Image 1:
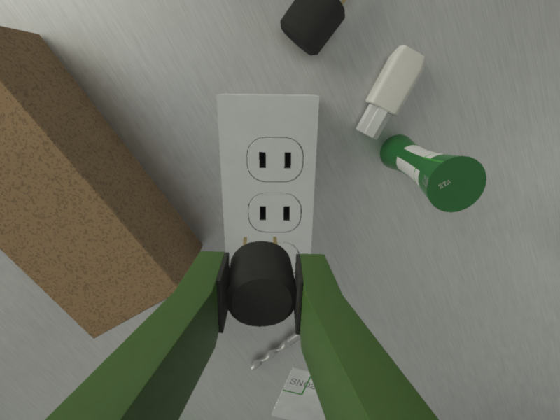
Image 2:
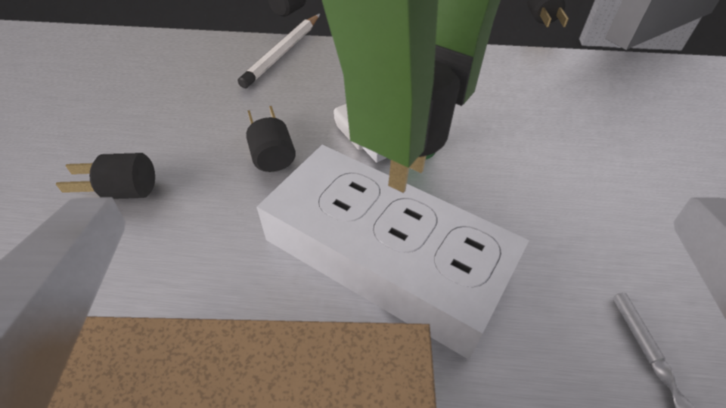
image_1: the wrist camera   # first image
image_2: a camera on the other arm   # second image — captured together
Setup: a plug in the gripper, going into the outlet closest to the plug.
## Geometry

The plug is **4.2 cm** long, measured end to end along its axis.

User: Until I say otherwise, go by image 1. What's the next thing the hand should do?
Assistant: Tilt the plug's tail end 4 degrees left, pivoting on its tip. Move the plug 6.1 mm right and 1.0 mm toward the camera. Then push it straight in.
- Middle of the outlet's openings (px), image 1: [274, 213]
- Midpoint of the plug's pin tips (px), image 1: [260, 242]
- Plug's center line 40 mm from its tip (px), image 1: [262, 299]
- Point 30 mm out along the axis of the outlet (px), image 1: [274, 238]
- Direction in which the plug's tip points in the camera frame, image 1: [-0.07, -0.36, 0.93]
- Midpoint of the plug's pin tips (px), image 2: [405, 179]
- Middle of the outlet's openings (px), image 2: [405, 223]
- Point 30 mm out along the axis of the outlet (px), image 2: [411, 174]
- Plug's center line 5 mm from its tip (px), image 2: [407, 168]
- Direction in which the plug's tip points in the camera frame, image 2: [-0.04, 0.69, 0.73]
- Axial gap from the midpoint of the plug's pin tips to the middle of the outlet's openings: 33.5 mm
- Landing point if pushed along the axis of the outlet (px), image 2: [399, 234]
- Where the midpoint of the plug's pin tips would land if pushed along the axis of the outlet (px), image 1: [263, 214]
